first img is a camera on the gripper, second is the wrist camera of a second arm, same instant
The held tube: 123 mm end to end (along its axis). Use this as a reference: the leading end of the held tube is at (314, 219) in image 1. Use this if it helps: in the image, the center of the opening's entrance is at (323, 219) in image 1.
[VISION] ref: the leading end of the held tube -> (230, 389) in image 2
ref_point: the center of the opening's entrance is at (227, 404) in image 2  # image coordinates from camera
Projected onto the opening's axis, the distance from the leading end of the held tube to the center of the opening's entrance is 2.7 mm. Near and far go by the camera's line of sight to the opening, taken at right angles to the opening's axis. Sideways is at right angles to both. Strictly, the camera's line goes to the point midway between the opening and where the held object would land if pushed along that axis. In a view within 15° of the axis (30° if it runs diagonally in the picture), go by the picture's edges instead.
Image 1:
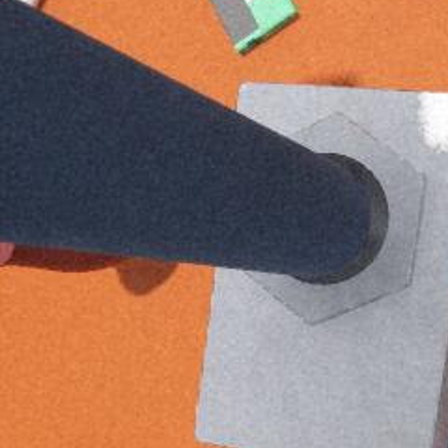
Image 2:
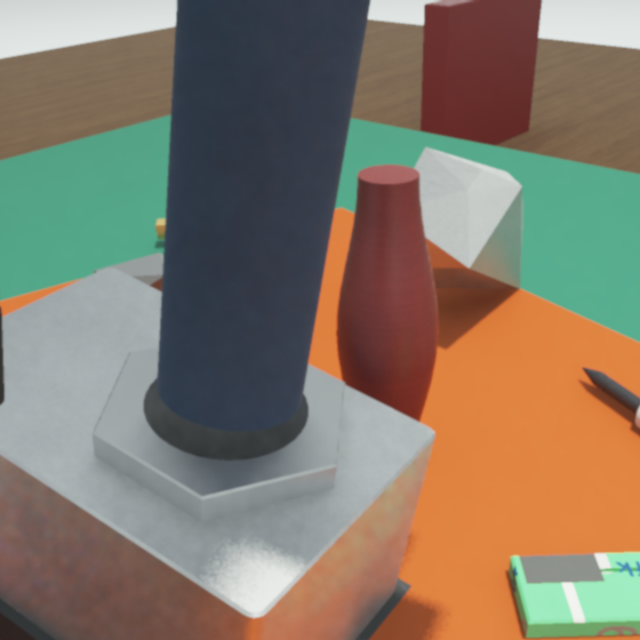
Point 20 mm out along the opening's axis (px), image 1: (299, 208)
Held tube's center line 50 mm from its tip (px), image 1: (209, 187)
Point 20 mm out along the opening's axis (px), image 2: (231, 315)
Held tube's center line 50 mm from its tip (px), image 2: (261, 118)
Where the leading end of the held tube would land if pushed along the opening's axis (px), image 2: (230, 400)
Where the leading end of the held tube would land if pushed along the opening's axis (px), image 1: (317, 220)
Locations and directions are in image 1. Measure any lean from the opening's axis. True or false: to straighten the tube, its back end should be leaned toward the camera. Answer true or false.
true
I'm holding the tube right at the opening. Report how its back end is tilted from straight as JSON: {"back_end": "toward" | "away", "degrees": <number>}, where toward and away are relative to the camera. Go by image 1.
{"back_end": "away", "degrees": 6}
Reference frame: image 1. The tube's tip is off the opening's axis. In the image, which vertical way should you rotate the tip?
Down
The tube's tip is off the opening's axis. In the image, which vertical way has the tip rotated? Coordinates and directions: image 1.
Up
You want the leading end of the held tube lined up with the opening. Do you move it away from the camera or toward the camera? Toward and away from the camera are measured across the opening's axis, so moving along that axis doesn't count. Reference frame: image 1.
Toward
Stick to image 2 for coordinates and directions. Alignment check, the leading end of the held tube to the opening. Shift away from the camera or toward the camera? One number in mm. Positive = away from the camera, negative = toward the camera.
-1.4
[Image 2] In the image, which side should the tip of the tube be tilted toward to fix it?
Right
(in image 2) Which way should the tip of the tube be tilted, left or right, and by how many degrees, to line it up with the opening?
Right, 3 degrees
